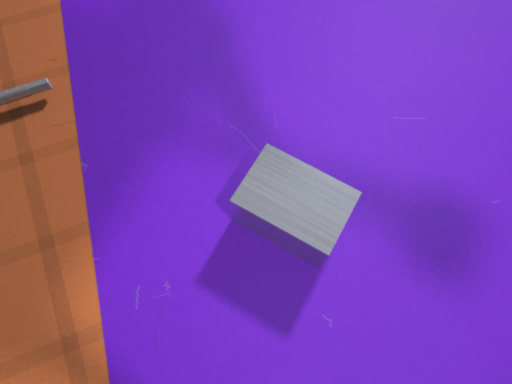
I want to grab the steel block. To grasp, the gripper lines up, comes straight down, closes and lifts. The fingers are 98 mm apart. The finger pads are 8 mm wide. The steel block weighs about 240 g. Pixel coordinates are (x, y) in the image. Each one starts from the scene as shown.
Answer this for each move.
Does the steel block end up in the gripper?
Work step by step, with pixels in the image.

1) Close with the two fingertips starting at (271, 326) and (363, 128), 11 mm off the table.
Way in: clear.
The fingers overlap it by 13 mm from their tips.
Width at the pads: 29 mm
Once gripped, the pads press on it head-on.
Weight: about 240 g
Center of mass: (293, 206), 13 mm horizontally from the middle of where it's gripped
The pads can hold that.
Answer: Yes

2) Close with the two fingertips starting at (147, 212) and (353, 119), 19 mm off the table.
Way in: clear.
The fingers overlap it by 5 mm from their tips.
They meet a corner or a slope.
That's too steep for friction to hold.
Answer: No

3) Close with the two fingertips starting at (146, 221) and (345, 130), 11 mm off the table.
Way in: clear.
The fingers overlap it by 13 mm from their tips.
They meet a corner or a slope.
That's too steep for friction to hold.
Answer: No

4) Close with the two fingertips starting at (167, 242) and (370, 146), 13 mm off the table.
Way in: clear.
The fingers overlap it by 11 mm from their tips.
Width at the pads: 38 mm
Once gripped, the pads press on it about 10° from head-on.
Weight: about 240 g
Center of mass: (293, 206), 11 mm horizontally from the middle of where it's gripped
The pads can hold that.
Answer: Yes

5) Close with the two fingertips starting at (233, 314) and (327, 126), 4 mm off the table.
Way in: clear.
The fingers overlap it by 20 mm from their tips.
Width at the pads: 29 mm
Once gripped, the pads press on it head-on.
Weight: about 240 g
Center of mass: (293, 206), 3 mm horizontally from the middle of where it's gripped
The pads can hold that.
Answer: Yes

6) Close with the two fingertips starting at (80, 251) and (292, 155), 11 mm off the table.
Way in: clear.
The fingers overlap it by 13 mm from their tips.
They only catch its edge, so the first finger pushes it aside.
Answer: No

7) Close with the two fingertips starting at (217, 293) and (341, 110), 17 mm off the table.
Way in: clear.
The fingers overlap it by 6 mm from their tips.
Width at the pads: 29 mm
Once gripped, the pads press on it head-on.
Weight: about 240 g
Center of mass: (293, 206), 5 mm horizontally from the middle of where it's gripped
The pads can hold that.
Answer: Yes

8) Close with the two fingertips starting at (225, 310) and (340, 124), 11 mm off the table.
Way in: clear.
The fingers overlap it by 12 mm from their tips.
Width at the pads: 29 mm
Once gripped, the pads press on it head-on.
Weight: about 240 g
Center of mass: (293, 206), 1 mm horizontally from the middle of where it's gripped
The pads can hold that.
Answer: Yes
